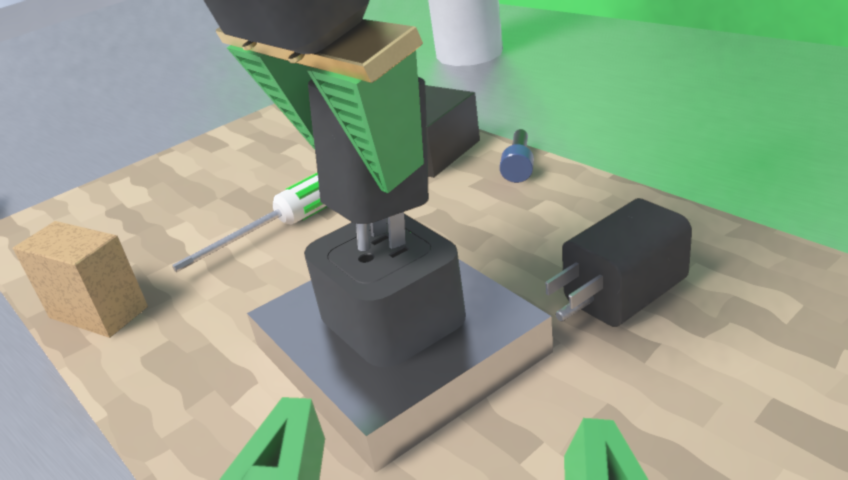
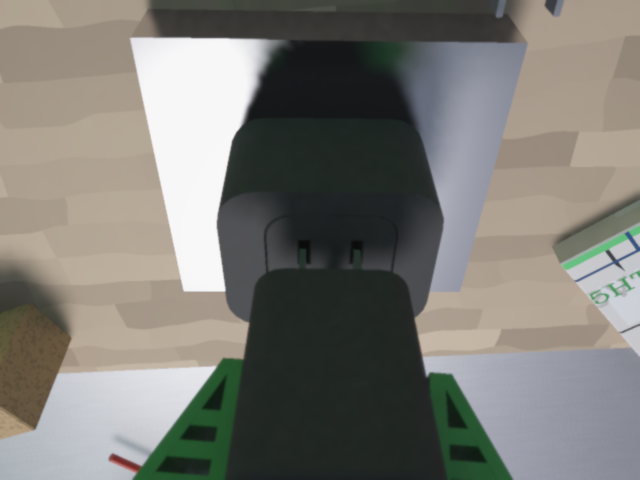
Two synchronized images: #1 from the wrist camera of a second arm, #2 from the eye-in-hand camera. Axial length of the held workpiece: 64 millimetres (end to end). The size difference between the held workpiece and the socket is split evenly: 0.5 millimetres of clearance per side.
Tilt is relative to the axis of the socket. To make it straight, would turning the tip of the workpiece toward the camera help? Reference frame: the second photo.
Yes
